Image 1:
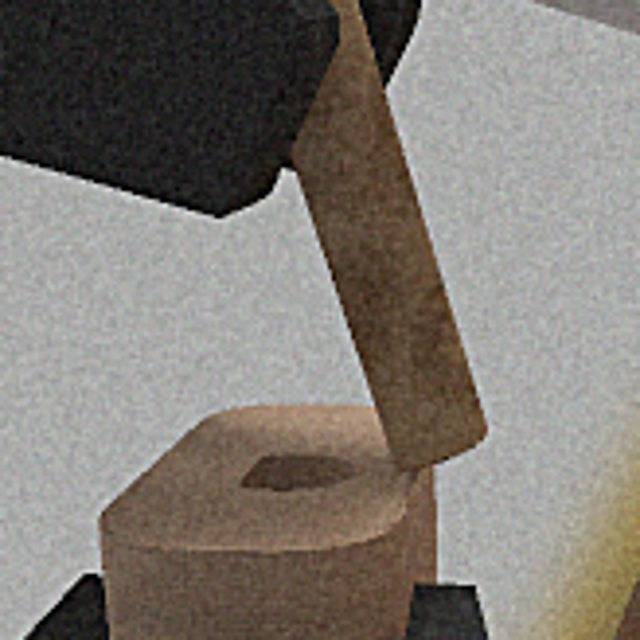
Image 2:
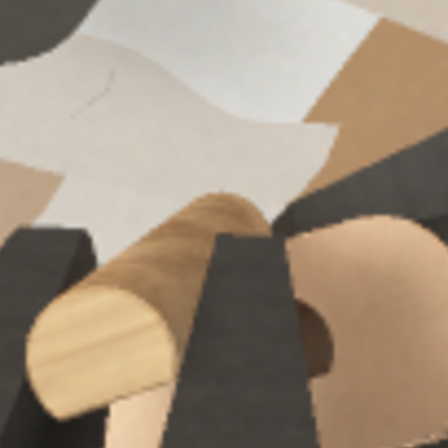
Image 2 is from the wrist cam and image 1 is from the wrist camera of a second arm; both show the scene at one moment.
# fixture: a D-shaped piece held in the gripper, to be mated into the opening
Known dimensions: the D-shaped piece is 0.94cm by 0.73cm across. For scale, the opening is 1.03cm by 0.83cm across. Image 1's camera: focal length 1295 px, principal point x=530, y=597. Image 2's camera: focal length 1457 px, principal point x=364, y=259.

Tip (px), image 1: x=432, y=449
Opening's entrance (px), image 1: x=289, y=471
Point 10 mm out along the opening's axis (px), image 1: x=283, y=342
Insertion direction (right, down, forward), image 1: [-0.02, 0.93, 0.37]
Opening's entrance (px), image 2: x=278, y=351
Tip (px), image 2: x=222, y=242
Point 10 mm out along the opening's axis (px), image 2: x=249, y=347
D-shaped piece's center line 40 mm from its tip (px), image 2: x=121, y=341
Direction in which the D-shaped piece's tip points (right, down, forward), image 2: [0.07, -0.17, 0.98]
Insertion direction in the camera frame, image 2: [0.19, 0.10, 0.98]
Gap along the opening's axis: 1 mm
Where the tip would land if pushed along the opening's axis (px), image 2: x=226, y=244
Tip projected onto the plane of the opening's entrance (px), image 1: x=432, y=467
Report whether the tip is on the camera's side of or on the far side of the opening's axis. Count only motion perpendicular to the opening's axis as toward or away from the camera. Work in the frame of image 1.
Far side
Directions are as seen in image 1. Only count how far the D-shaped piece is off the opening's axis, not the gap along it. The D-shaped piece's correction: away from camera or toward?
Toward the camera.
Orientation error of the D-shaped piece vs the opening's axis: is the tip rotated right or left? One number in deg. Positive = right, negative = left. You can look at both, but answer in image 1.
+17.1
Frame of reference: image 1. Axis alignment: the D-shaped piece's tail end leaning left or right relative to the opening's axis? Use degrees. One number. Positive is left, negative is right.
+17.1
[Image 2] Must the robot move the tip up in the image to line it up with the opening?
No
